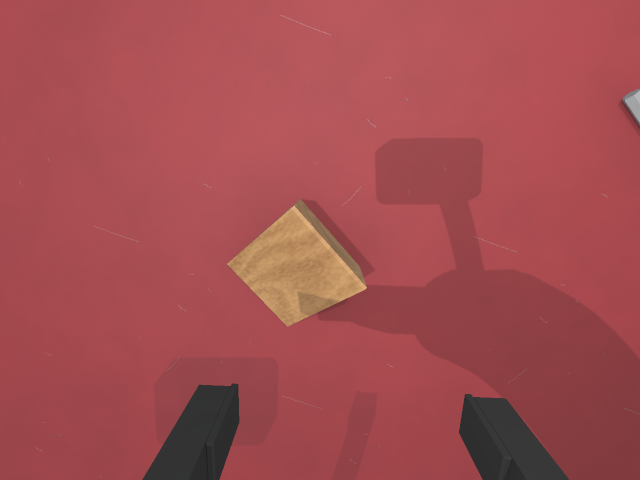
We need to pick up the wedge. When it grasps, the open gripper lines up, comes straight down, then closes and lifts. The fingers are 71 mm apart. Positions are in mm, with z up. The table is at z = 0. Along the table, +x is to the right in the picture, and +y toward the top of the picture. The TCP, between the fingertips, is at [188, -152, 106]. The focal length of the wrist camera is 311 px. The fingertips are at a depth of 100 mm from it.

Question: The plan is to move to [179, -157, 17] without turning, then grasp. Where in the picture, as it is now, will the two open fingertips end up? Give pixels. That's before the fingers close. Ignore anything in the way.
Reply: [265, 302] and [382, 307]

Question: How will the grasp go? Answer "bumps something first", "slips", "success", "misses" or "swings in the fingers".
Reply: slips
